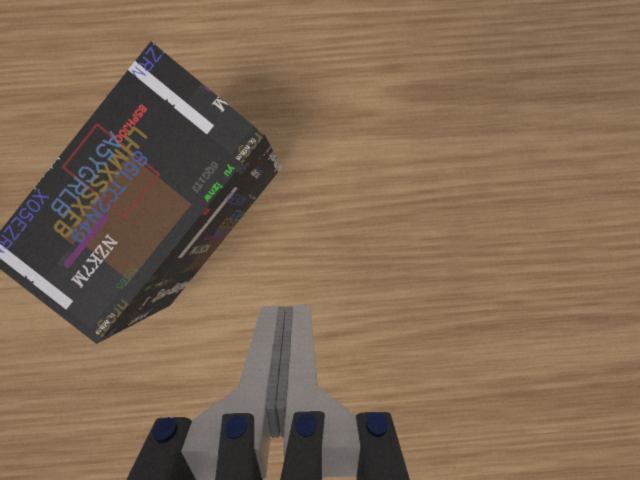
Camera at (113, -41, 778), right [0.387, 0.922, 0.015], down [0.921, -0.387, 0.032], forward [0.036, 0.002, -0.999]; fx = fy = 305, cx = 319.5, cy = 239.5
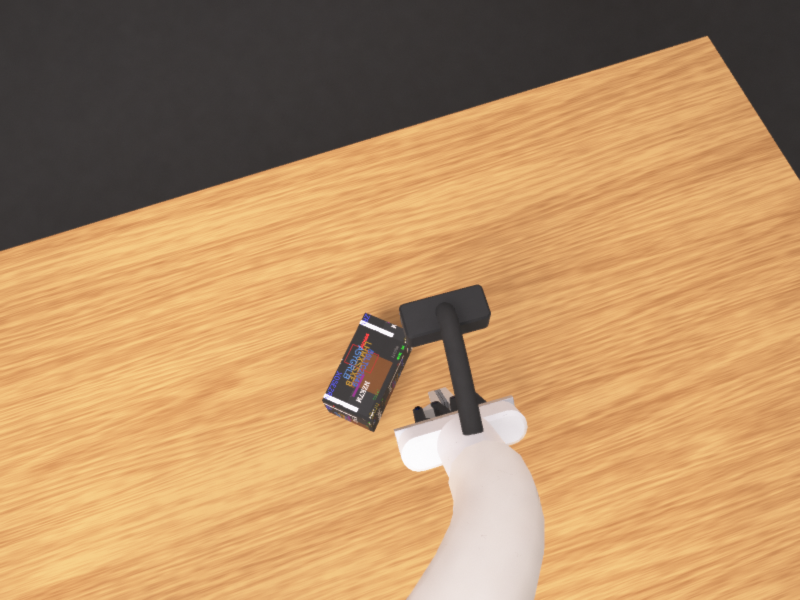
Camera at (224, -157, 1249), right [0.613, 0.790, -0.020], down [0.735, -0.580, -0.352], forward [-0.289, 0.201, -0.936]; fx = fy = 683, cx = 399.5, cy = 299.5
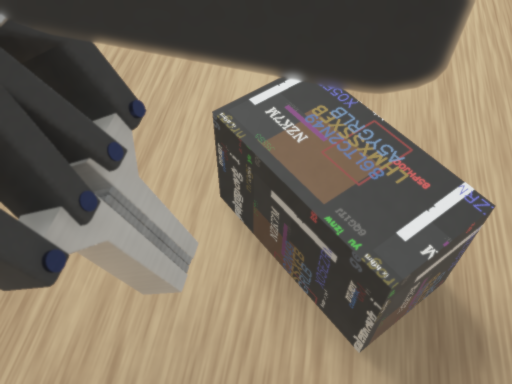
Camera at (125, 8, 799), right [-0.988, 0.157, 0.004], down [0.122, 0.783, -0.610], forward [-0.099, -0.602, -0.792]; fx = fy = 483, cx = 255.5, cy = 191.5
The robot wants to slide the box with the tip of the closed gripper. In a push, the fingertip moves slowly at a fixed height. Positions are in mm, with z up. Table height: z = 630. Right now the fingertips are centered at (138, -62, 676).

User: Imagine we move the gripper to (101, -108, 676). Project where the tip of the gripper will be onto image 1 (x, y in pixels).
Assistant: (116, 275)

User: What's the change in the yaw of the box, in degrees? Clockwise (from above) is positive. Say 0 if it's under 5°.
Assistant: 24
